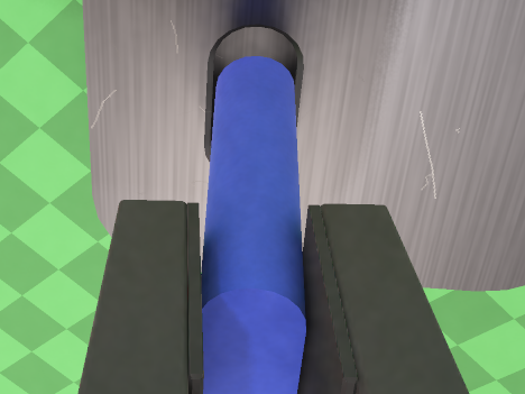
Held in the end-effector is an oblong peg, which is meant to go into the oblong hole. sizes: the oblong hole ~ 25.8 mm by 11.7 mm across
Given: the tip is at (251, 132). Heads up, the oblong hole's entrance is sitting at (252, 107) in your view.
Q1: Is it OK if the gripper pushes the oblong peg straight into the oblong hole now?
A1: Yes. It's lined up and straight, so slide it straight in.
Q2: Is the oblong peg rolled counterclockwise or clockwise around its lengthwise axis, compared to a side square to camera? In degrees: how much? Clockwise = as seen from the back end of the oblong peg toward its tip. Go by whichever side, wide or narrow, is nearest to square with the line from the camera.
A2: 3 degrees clockwise
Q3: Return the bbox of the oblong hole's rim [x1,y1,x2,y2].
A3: [209, 30, 297, 176]
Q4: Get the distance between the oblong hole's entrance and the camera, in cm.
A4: 13.2 cm
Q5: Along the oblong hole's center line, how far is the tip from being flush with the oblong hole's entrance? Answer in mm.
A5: 5.5 mm
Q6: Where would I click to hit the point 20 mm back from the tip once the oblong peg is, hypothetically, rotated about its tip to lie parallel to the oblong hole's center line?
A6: (249, 228)
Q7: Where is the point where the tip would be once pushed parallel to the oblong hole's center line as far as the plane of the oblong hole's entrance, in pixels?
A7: (252, 109)
